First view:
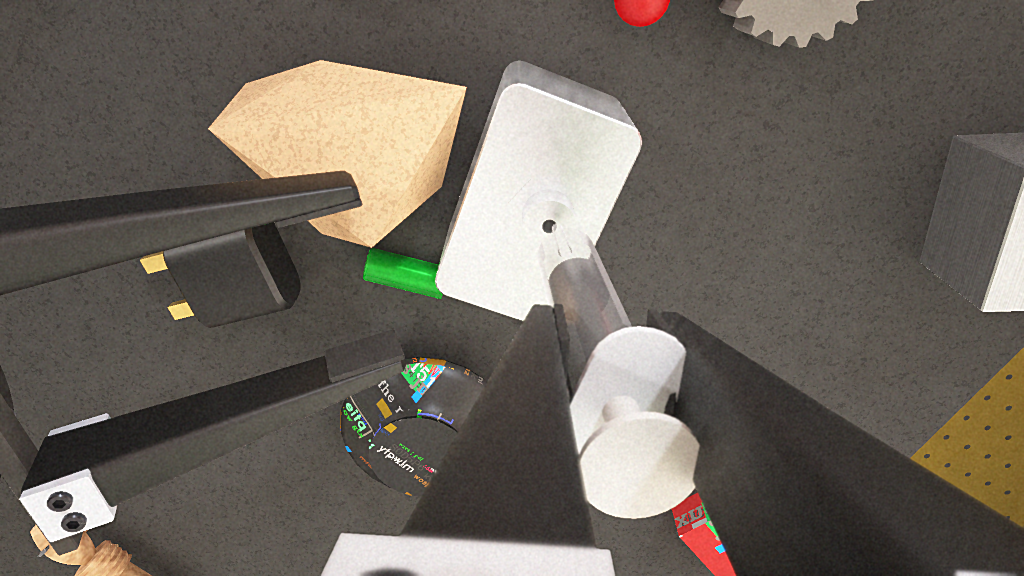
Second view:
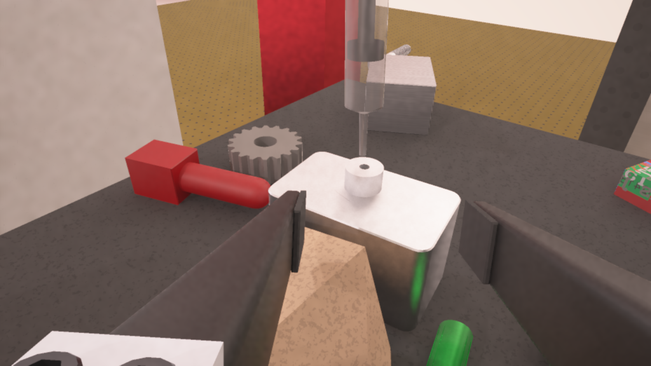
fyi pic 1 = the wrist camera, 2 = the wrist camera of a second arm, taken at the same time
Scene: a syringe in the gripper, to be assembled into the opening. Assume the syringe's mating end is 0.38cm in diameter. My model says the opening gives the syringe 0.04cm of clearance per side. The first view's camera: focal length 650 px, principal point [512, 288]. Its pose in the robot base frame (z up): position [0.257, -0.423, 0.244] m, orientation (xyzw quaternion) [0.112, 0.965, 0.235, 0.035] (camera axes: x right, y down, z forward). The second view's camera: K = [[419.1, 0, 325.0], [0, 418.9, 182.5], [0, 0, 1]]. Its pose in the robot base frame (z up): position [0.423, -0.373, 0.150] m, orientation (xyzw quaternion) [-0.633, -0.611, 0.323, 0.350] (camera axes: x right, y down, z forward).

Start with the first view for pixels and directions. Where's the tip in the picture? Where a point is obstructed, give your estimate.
[556, 228]

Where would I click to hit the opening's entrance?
[549, 226]

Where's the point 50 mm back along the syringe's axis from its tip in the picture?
[581, 299]

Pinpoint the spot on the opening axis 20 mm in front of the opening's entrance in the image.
[551, 253]

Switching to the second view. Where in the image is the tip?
[362, 154]

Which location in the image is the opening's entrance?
[364, 166]

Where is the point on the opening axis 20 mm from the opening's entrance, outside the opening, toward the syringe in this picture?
[367, 125]

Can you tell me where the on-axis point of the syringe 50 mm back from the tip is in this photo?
[366, 34]

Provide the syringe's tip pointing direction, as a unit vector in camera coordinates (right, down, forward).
[0.02, 0.88, 0.48]

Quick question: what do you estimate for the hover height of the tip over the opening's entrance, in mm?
5 mm

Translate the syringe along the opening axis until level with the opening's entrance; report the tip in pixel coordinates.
[361, 164]

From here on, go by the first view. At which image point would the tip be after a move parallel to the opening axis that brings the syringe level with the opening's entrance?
[556, 222]

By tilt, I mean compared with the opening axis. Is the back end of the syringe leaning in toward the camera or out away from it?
toward

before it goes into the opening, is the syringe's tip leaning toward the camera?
no

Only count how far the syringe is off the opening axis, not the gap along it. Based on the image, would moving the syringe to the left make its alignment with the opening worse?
No

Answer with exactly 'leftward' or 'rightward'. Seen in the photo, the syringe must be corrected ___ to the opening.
leftward

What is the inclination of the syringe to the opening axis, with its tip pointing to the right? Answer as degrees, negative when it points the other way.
-4

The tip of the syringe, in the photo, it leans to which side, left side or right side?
left
